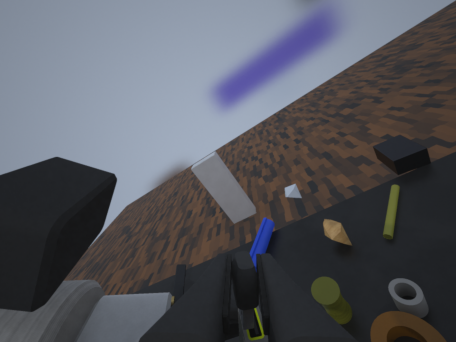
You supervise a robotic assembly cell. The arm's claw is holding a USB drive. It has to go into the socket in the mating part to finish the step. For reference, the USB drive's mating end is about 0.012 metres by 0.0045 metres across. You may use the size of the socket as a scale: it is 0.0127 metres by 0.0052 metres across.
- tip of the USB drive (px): [245, 315]
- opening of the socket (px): [252, 322]
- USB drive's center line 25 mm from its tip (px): [244, 268]
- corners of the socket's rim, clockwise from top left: [243, 309], [254, 308], [262, 335], [250, 338]
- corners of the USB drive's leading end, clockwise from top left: [237, 304], [246, 302], [254, 328], [243, 330]
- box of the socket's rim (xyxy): [243, 308, 262, 338]
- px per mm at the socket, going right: 2.2
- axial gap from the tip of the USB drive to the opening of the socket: 5 mm
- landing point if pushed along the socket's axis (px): [245, 323]
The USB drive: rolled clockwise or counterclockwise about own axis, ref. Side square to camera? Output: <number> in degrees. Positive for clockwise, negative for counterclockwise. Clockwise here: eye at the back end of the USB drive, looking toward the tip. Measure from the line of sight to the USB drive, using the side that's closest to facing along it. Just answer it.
-12
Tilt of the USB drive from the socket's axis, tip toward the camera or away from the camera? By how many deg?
0°
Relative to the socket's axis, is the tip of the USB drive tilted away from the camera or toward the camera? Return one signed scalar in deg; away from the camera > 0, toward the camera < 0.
0
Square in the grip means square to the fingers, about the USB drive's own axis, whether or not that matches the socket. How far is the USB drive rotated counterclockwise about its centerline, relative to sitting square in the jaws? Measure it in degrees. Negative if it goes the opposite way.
+12
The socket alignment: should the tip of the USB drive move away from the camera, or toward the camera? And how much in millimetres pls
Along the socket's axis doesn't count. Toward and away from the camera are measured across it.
away, 1 mm
